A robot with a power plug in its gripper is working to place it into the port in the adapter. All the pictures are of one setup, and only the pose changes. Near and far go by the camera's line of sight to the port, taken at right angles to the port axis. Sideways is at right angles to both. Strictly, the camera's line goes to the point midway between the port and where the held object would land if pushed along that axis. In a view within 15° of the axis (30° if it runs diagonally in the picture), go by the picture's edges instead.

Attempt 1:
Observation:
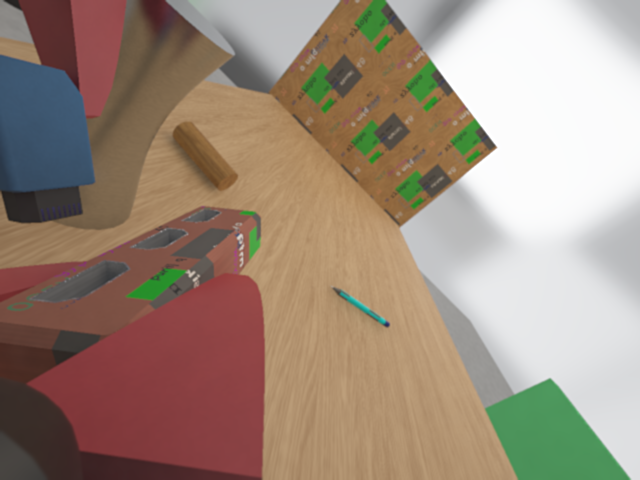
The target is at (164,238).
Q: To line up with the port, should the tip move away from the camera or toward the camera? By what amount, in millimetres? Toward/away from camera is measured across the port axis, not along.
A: toward, 21.4 mm
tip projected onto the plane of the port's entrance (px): (56,228)

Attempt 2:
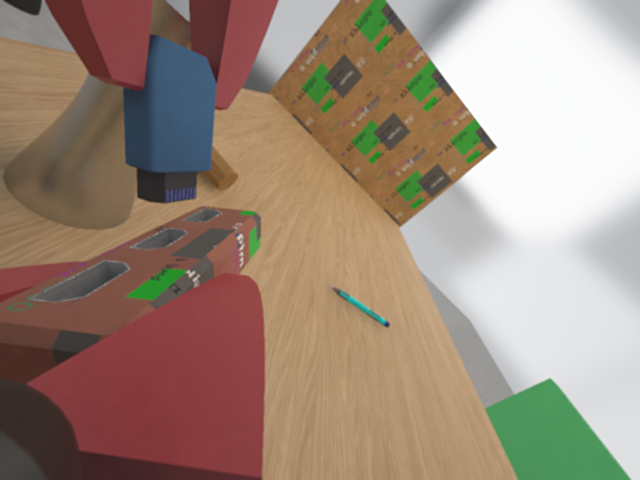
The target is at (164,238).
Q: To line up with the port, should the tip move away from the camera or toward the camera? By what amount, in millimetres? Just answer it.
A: toward, 4.4 mm
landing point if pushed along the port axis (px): (175,232)

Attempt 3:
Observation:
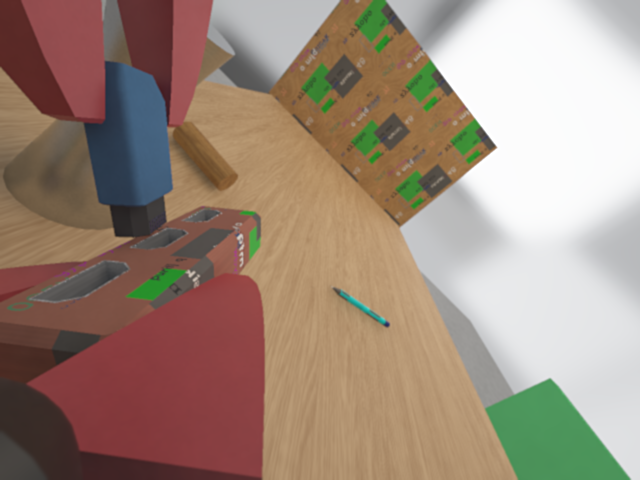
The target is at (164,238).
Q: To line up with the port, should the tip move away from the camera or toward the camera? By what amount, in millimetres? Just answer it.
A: away, 0.1 mm
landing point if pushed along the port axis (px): (146,240)

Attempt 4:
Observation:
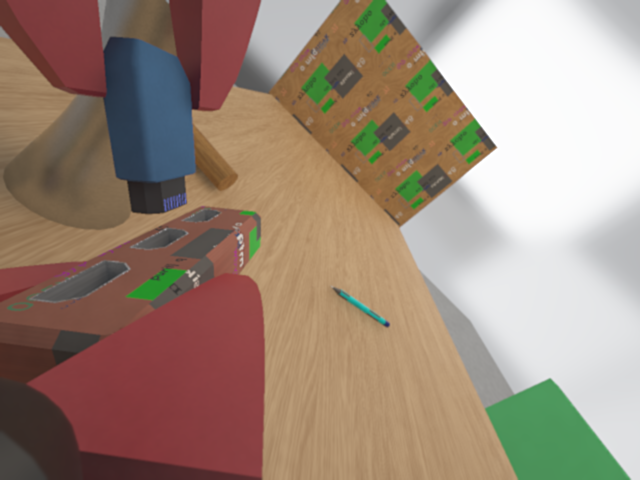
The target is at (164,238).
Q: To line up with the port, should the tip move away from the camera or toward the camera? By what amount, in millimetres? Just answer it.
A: toward, 1.5 mm
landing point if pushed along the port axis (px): (167,236)
